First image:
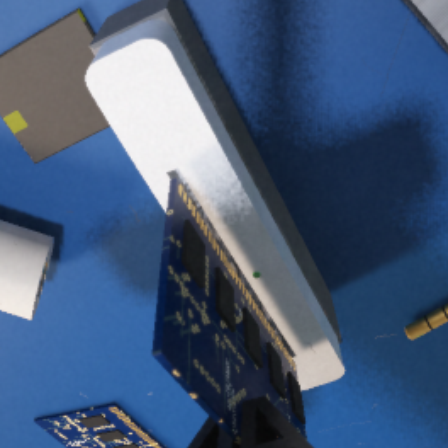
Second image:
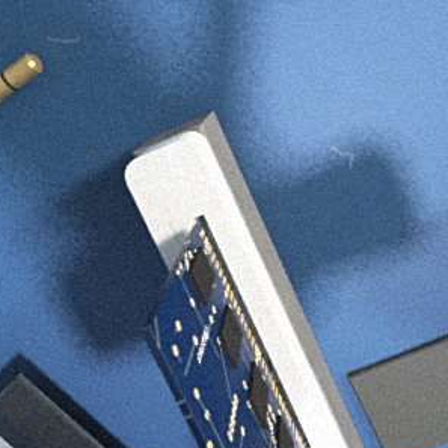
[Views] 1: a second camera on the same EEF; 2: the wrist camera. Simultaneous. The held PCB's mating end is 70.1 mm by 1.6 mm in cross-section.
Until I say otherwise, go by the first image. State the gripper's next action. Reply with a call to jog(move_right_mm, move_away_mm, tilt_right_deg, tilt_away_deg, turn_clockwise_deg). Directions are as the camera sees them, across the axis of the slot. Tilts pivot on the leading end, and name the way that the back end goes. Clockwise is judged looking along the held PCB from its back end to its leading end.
jog(-0.1, 0.1, 0, 0, 0)
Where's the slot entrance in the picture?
x=240, y=279
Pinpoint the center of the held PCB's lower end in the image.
x=241, y=286
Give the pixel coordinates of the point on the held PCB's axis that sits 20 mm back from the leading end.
x=246, y=349
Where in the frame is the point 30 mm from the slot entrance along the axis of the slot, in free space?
x=247, y=377
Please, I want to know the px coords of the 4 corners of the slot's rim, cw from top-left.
x=166, y=173, x=178, y=168, x=296, y=356, x=287, y=359
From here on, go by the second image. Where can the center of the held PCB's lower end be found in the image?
x=258, y=355
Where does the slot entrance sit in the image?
x=259, y=349
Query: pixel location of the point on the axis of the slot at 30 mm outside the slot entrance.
x=251, y=436
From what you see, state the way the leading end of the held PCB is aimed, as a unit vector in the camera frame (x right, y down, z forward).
[0.06, -0.19, 0.98]
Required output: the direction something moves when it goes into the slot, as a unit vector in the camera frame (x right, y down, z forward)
[0.06, -0.19, 0.98]
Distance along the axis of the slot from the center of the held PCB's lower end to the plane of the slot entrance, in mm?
2.5 mm
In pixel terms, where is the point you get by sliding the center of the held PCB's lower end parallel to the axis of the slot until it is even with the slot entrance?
x=259, y=349
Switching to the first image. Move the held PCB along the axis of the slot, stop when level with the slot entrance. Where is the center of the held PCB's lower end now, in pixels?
x=241, y=279
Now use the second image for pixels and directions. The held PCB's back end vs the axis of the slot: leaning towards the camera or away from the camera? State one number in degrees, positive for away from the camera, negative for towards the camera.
0
